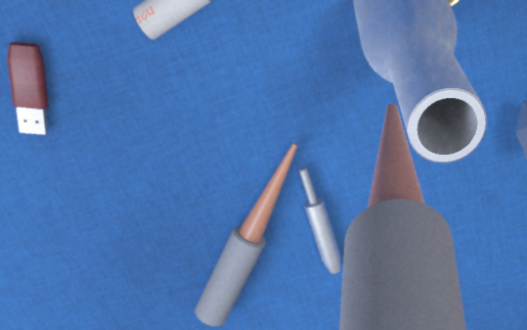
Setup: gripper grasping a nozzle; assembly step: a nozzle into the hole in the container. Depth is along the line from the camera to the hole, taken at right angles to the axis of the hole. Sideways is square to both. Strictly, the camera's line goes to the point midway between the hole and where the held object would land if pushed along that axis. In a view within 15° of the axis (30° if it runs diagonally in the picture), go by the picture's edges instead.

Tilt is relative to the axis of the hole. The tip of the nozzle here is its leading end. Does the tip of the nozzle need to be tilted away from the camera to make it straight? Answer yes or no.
yes
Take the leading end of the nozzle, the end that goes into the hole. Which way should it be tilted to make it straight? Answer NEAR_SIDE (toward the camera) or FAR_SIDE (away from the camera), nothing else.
FAR_SIDE
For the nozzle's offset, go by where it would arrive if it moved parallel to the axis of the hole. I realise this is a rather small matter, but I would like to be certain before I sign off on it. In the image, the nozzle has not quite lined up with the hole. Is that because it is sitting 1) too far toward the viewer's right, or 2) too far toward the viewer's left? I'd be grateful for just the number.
2
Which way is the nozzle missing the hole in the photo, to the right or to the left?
It's missing it to the left.
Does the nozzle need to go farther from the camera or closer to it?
Farther from the camera, by 13.7 mm.
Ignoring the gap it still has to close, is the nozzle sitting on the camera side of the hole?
Yes
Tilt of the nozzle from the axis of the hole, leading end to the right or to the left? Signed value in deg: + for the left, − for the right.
-5
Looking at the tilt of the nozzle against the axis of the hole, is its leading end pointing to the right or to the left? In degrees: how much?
right, 5°
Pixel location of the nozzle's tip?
(392, 108)
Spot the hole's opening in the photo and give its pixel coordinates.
(447, 126)
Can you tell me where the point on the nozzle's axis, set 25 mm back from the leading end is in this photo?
(394, 163)
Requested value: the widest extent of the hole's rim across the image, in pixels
62 px
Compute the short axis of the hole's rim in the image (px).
55 px
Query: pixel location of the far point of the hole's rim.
(455, 152)
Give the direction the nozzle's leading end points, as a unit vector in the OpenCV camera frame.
[0.11, -0.62, 0.78]
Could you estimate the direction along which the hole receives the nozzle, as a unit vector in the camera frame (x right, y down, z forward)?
[0.05, -0.55, 0.83]
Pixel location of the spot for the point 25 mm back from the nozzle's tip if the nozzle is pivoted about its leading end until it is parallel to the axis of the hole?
(403, 153)
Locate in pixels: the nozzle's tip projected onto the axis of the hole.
(455, 146)
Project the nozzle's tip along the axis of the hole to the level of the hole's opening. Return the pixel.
(387, 90)
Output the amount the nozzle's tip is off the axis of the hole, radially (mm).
17.0 mm
